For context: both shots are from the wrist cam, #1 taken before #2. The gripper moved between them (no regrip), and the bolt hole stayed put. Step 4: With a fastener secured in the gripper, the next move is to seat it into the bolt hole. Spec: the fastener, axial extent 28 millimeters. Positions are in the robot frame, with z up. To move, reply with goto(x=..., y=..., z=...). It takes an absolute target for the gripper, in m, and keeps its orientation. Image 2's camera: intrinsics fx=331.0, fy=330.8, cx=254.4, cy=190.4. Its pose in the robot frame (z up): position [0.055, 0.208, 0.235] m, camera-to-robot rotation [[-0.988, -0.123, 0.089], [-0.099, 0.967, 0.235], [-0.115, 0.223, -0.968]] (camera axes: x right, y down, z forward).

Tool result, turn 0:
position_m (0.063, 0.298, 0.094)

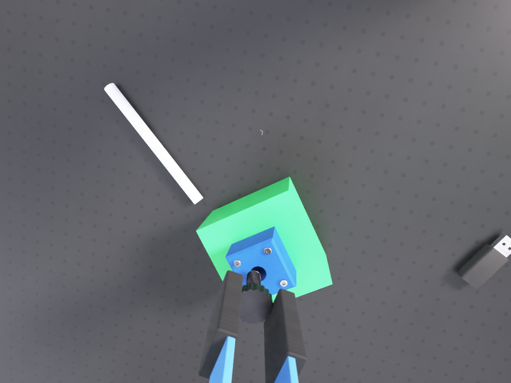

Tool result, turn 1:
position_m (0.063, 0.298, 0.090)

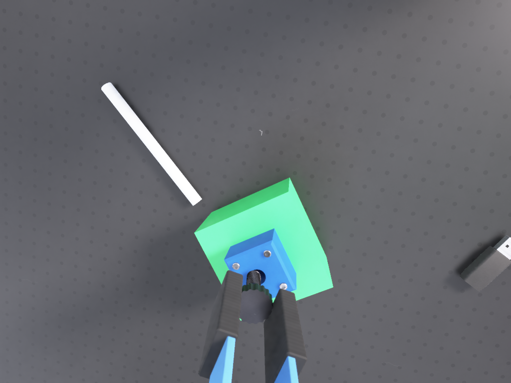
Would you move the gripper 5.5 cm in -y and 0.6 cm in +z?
goto(x=0.063, y=0.243, z=0.096)

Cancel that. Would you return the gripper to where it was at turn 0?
goto(x=0.063, y=0.298, z=0.094)

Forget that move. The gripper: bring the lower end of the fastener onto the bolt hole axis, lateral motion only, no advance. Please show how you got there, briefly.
Now at (0.063, 0.298, 0.090)
Move by (-0.002, 0.000, 0.000)
x: 0.063 - 0.002 = 0.061
y: 0.298 + 0.000 = 0.298
z: 0.090 + 0.000 = 0.090
So: goto(x=0.061, y=0.298, z=0.090)
